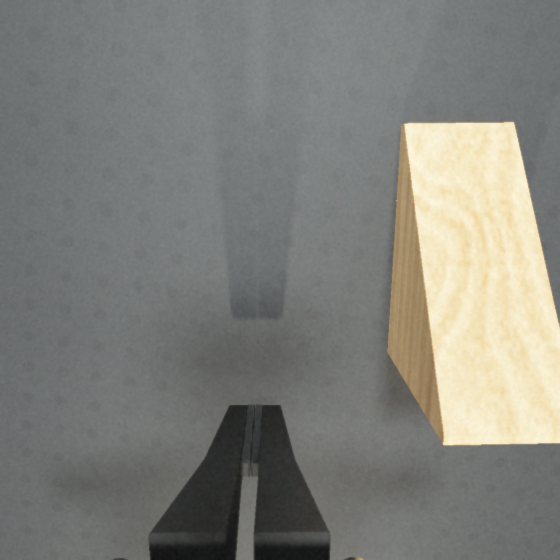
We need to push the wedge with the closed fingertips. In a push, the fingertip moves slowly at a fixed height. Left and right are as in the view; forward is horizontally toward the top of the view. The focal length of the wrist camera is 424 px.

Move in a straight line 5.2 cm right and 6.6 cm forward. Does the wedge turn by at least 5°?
Yes
